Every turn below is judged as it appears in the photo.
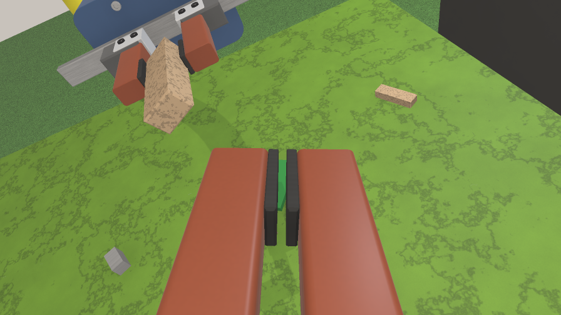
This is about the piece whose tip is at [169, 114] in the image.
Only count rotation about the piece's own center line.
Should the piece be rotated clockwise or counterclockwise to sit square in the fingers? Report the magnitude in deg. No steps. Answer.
Clockwise, 26°

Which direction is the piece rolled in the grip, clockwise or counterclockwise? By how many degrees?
Counterclockwise, 26°
